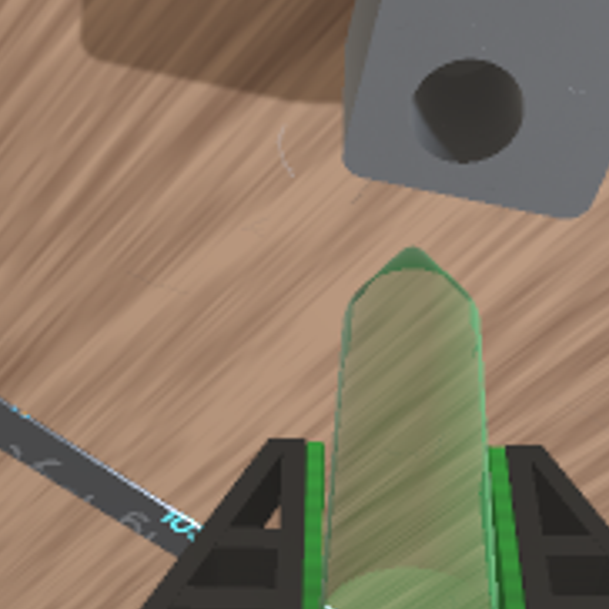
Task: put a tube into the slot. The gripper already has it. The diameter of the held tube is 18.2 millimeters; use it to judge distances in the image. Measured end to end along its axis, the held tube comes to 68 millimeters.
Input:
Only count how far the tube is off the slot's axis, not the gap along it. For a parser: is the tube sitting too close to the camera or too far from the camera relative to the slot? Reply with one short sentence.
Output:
It is too close to the camera.
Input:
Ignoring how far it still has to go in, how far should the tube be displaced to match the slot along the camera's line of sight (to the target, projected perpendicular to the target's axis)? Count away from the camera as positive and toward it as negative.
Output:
+1.7 mm
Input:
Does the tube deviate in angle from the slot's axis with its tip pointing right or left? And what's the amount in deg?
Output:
Right, 1.5°
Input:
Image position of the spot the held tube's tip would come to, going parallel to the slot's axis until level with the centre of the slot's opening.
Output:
[405, 110]
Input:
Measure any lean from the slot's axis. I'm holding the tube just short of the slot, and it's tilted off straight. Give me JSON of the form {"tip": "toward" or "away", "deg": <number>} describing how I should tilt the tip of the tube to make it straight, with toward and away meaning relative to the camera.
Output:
{"tip": "toward", "deg": 3.8}
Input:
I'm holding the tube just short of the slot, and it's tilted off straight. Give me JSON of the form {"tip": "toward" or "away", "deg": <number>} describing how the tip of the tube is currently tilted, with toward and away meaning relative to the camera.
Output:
{"tip": "away", "deg": 3.8}
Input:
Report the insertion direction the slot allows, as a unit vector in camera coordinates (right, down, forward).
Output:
[0.01, -0.73, 0.69]
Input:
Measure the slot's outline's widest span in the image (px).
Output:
116 px
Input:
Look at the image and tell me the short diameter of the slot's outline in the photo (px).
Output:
102 px
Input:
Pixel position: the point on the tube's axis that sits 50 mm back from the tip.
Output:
[409, 503]
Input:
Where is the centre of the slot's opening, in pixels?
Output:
[466, 112]
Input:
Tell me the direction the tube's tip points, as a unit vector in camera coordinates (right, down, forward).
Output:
[0.05, -0.68, 0.73]
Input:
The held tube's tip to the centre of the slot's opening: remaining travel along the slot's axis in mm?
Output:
41.7 mm
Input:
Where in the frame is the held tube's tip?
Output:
[412, 260]
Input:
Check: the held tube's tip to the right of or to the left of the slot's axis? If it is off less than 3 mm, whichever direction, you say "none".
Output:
Left
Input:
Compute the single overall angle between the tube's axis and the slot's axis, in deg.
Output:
4.1°
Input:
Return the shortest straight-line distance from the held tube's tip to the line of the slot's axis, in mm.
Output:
10.2 mm
